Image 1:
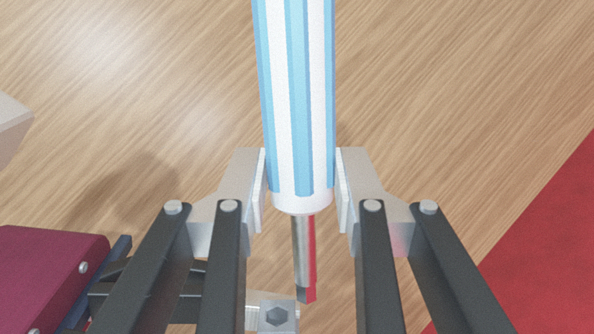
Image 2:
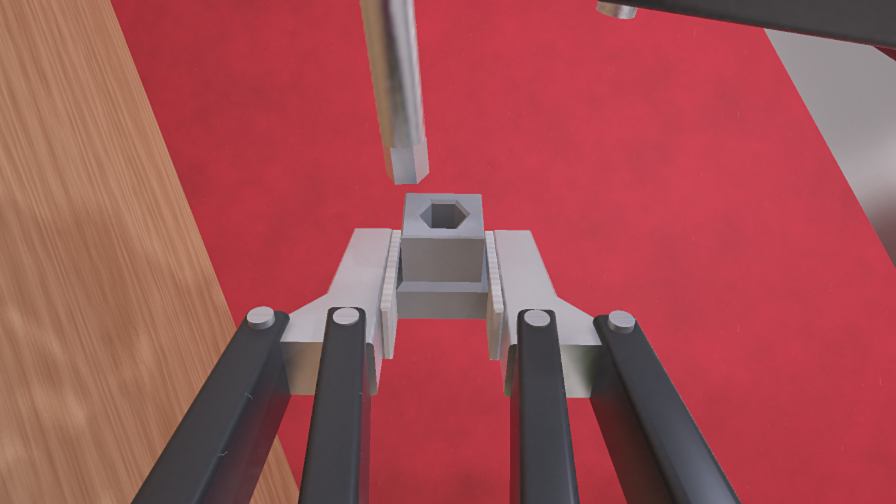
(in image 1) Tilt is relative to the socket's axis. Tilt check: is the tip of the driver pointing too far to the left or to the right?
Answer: right

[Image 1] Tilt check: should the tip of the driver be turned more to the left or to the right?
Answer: left

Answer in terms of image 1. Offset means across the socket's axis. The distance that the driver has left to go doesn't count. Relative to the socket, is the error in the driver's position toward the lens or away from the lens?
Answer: Away from the lens

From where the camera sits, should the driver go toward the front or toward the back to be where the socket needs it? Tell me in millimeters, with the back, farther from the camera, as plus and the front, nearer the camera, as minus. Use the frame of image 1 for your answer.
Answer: -7.6 mm

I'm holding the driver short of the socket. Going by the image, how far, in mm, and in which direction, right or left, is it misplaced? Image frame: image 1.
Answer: 12.6 mm, right

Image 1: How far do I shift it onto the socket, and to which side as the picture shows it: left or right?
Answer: 12.6 mm to the left

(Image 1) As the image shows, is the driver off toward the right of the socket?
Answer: Yes

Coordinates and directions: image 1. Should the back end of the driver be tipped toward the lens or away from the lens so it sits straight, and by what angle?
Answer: Toward the lens, 3.8°

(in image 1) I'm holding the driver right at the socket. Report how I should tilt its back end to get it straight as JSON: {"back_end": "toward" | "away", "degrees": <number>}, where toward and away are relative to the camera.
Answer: {"back_end": "toward", "degrees": 3.8}
